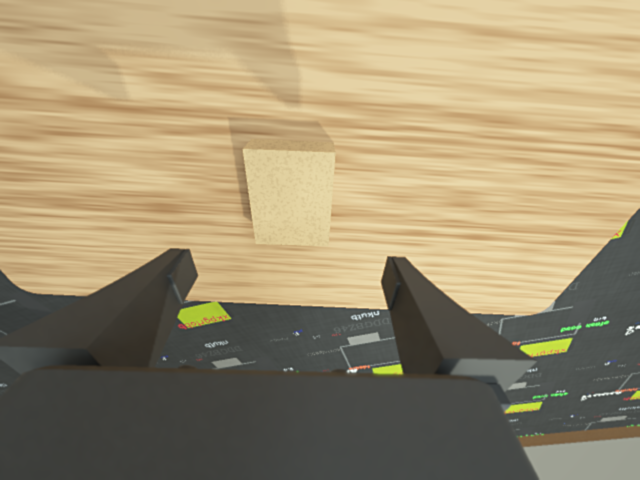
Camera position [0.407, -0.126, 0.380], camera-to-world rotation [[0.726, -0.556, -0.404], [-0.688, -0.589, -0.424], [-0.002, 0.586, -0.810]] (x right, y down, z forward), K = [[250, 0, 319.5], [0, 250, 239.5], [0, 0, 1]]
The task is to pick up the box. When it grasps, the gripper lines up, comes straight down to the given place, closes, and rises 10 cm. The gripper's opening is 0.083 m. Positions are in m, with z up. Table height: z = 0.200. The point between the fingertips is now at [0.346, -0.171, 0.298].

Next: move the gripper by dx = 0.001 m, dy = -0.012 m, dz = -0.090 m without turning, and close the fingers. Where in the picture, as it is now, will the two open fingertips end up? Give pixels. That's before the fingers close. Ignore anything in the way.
[259, 191] and [370, 196]

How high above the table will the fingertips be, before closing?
0.008 m

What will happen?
A finger hits the box on the way in.
